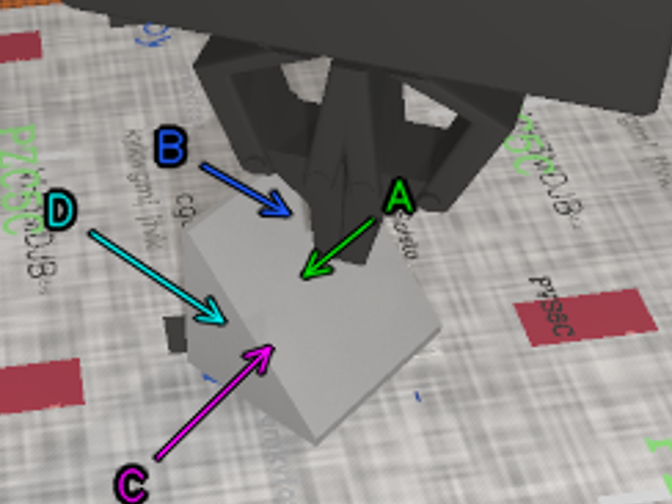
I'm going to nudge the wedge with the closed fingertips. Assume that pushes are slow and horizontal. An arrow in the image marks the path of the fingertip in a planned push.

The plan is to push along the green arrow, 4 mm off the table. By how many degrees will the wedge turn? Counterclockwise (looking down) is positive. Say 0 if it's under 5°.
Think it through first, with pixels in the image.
The push goes from (372, 220) to (305, 275).
In the image, it goes mostly left.
The center of mass is at (298, 291). Projected to the push's height, it's at (297, 323).
The push's line passes above the center of mass.
Pushing left, above the center of mass, turns it counterclockwise.
Answer: 24
